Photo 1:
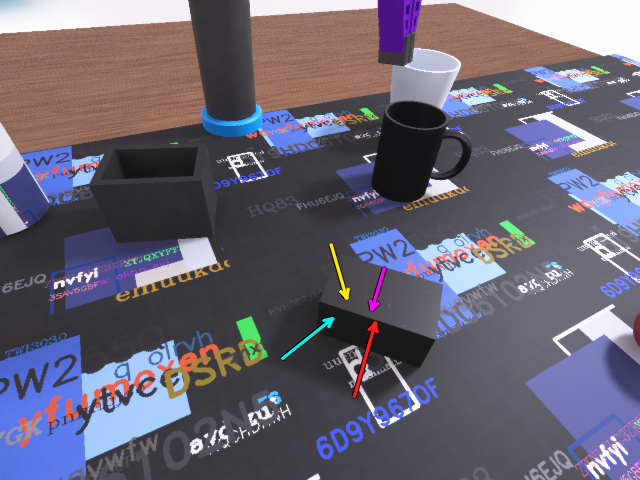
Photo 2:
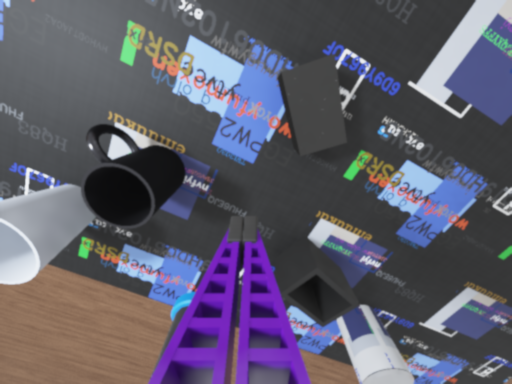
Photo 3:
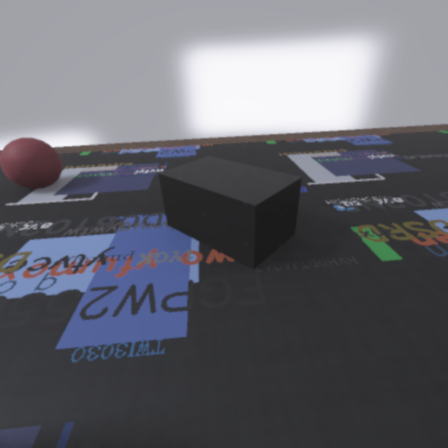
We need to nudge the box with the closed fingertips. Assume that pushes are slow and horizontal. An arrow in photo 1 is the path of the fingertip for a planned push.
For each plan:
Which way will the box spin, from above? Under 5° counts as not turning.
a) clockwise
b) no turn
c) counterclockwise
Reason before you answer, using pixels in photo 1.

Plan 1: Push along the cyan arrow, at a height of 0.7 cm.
Center of mass: (378, 309)
Path: (282, 358) to (332, 318)
Looking along the push, its line passes 2.5 cm left of the center of mass.
Pushing on the left turns it clockwise.
Answer: a
